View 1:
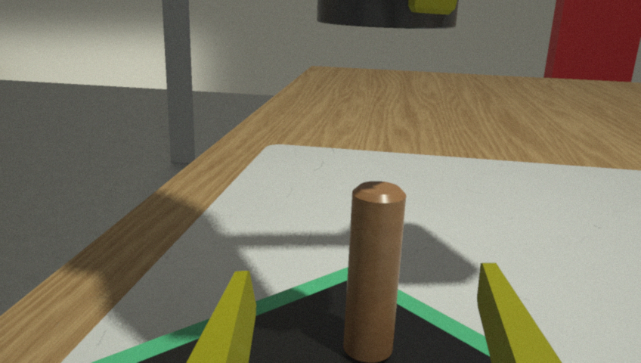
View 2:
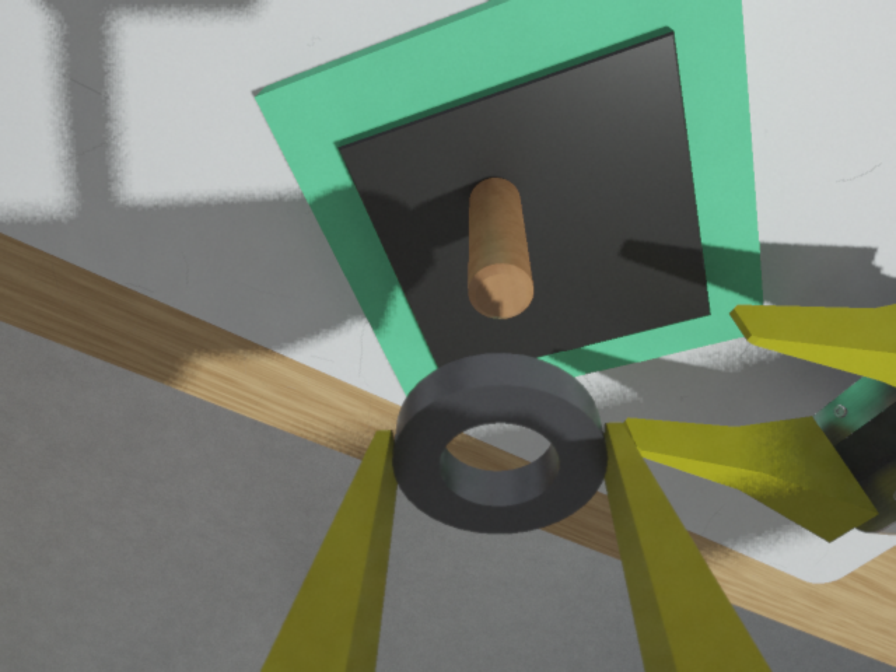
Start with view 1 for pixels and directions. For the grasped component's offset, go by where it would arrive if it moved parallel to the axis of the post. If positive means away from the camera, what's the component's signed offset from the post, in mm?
+2 mm

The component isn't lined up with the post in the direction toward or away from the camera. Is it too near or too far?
Too far

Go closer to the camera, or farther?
Closer.

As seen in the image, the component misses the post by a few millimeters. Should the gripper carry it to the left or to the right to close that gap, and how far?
To the right, 2 mm

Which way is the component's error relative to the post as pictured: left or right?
Left
